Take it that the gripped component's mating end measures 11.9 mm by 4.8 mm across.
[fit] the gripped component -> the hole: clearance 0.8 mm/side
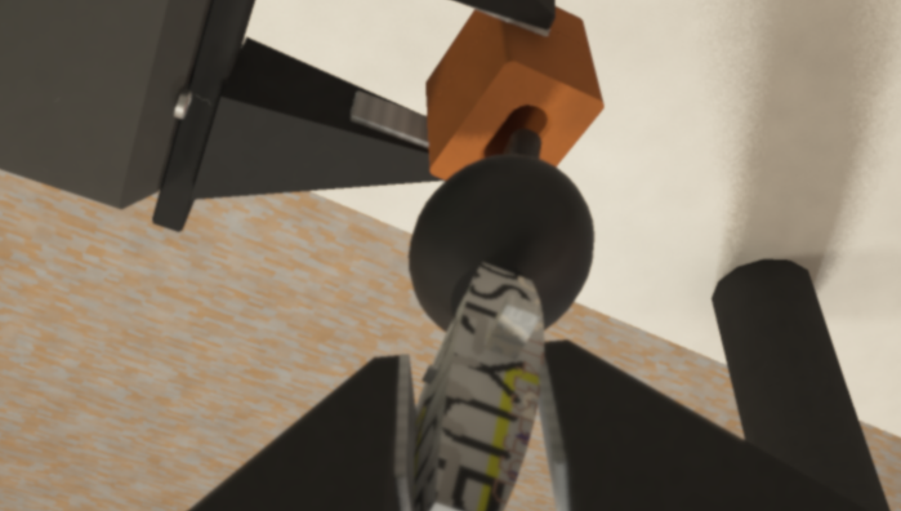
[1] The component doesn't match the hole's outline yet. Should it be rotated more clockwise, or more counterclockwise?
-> It should be rotated more clockwise.
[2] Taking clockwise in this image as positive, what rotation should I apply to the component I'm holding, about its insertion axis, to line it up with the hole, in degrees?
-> +10°
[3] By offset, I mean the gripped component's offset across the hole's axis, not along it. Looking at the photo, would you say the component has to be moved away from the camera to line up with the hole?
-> Yes
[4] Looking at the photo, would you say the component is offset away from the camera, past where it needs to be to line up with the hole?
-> No
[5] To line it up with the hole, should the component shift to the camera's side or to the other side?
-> the other side
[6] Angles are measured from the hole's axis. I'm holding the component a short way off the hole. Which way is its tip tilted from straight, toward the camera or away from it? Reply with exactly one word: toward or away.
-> away
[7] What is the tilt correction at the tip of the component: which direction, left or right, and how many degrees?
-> Left, 10°
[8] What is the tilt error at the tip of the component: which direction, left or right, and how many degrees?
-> Right, 10°
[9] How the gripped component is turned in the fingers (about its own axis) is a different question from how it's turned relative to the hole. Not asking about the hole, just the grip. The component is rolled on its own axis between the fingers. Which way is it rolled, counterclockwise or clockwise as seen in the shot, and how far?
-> Clockwise, 25°
